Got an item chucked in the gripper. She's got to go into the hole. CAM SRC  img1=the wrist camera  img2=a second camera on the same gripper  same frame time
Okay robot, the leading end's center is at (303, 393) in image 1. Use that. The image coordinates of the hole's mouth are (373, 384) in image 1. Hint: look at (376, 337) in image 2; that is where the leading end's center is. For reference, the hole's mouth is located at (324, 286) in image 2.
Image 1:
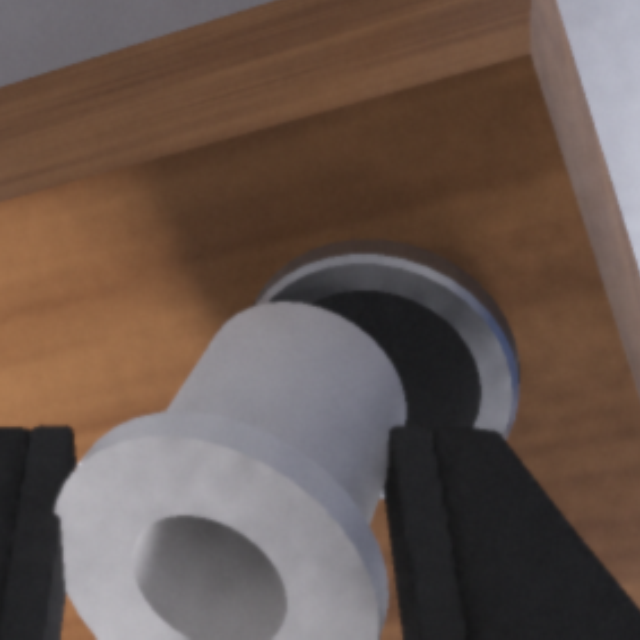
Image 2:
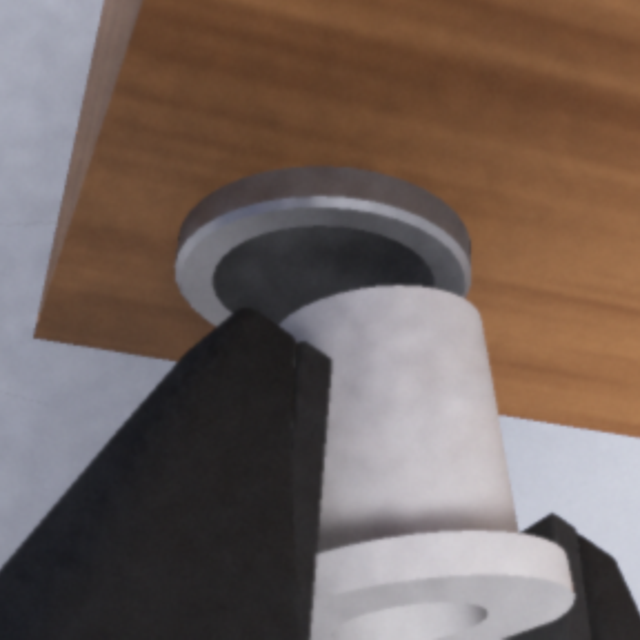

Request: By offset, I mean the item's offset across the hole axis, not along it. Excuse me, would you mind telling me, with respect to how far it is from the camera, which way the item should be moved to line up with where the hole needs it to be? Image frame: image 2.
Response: Nearer the camera
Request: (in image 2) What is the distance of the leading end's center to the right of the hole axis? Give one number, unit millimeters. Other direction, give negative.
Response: 3
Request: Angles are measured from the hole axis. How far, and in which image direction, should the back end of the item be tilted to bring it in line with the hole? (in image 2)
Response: 7° to the left
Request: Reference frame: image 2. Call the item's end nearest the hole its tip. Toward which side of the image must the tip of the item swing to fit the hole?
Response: Right
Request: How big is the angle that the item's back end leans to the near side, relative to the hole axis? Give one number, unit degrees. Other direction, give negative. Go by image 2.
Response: -2
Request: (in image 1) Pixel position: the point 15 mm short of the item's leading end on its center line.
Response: (217, 565)
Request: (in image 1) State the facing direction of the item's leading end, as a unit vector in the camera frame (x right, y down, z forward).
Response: [0.34, -0.36, 0.87]
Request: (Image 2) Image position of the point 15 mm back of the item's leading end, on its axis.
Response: (407, 599)
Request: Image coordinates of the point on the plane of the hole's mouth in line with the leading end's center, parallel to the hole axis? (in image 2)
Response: (376, 309)
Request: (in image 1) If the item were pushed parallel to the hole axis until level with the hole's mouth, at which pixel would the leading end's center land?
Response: (308, 376)
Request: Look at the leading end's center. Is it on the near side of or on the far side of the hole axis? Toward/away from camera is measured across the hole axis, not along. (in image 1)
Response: Far side
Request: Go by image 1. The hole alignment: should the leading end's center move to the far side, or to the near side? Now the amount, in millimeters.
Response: Near side, 1 mm
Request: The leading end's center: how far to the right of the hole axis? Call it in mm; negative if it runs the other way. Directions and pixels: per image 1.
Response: -4
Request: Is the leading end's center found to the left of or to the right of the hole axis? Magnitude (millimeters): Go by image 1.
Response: Left, 4 mm
